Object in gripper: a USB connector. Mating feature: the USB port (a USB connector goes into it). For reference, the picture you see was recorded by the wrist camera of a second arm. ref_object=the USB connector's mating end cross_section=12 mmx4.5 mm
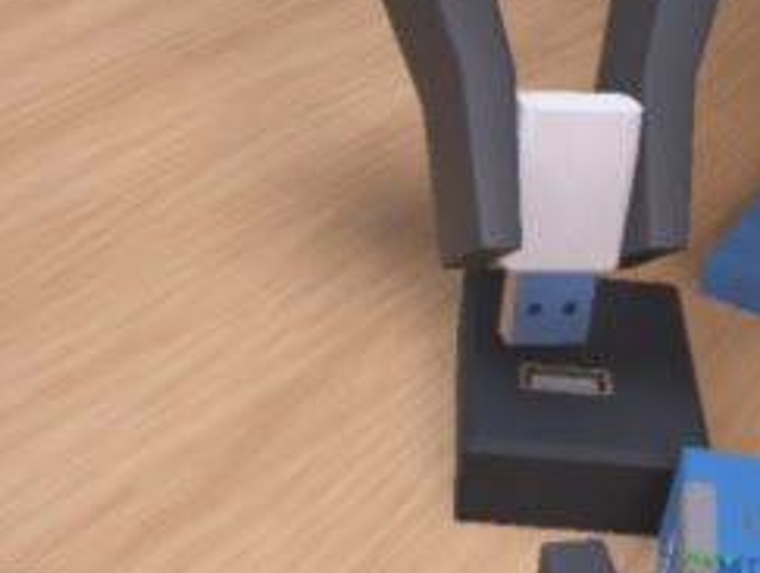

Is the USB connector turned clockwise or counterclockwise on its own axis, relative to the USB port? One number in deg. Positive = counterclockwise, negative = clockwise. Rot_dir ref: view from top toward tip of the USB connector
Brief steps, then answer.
Across its tip, its midline runs from (502, 338) to (581, 337)
Matched to the USB port, that would run from (501, 333) to (583, 341)
So it's rolled about 13° counterclockwise
Answer: 13
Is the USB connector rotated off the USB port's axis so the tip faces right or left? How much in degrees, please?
right, 1°
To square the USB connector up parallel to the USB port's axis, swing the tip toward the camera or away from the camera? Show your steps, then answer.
Tip at (542, 337)
30 mm back along its center line: (572, 136)
If it were straight, that would be at (575, 151)
The difference has a component of 17.9 px away from the camera
At about 3.57 px/mm, that's 17.9 / 3.57 = 5.0 mm
Its top leans asin(5.0 / 30) = 10° that way, so its tip points toward the camera
Answer: away
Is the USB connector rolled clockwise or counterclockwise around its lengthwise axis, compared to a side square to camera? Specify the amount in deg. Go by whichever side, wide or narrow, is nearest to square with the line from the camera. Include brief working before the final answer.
Across its tip, its midline runs from (502, 338) to (581, 337)
Square to the camera, that would run from (501, 331) to (583, 343)
So it's rolled about 20° counterclockwise
Answer: counterclockwise, 20°
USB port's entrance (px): (565, 379)
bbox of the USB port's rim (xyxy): [522, 365, 609, 394]
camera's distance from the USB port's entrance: 20.5 cm
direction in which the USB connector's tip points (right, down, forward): [-0.10, 0.85, 0.52]
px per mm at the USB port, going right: 6.8
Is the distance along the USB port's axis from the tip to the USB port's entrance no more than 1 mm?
no
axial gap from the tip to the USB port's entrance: 6.9 mm
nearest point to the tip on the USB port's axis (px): (573, 342)
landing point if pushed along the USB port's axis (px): (535, 375)
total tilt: 10°
